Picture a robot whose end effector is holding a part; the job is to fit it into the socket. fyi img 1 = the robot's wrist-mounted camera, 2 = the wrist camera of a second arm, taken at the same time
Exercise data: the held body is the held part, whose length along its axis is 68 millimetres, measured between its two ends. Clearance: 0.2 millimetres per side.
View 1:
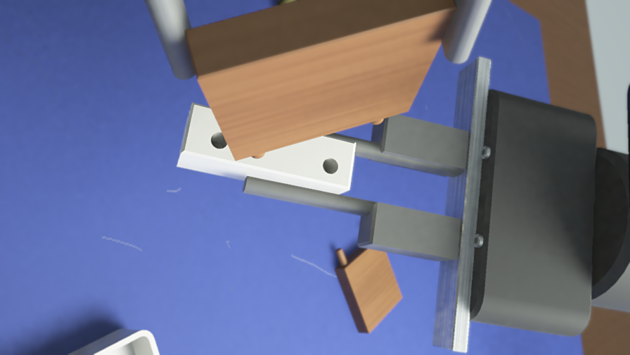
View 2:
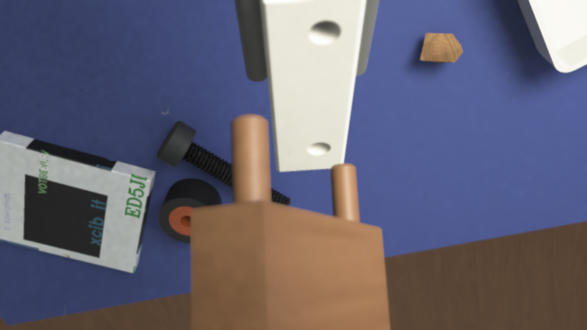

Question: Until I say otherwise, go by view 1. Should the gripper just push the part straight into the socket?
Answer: No. Tilt the part's tail end 17° right and 4° down in the image, pivoting on its tip. Turn it 25° clockwise, as seen from its tail end. Shift the part 9.0 mm left and 3.3 mm down in the image. Then slide it straight in.

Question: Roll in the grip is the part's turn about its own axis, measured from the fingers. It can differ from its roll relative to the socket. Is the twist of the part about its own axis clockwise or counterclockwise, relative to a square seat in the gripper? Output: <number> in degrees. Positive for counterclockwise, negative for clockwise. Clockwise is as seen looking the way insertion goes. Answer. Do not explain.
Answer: 13
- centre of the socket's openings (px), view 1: (276, 153)
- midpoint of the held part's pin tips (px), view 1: (316, 134)
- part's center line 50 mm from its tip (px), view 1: (320, 61)
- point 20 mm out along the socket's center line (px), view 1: (292, 139)
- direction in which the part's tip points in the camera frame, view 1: [-0.01, 0.25, 0.97]
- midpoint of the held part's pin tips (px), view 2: (304, 146)
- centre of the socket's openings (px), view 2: (321, 99)
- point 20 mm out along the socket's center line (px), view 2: (331, 186)
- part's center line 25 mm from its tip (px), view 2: (313, 292)
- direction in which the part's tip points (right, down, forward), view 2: [-0.05, -0.98, 0.21]
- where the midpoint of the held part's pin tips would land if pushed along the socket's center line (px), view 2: (298, 75)
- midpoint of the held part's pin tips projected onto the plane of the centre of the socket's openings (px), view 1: (302, 145)

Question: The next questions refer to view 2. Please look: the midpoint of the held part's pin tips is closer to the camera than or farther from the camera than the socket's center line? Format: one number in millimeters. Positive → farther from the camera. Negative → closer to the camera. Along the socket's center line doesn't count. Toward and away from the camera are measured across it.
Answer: -8.7
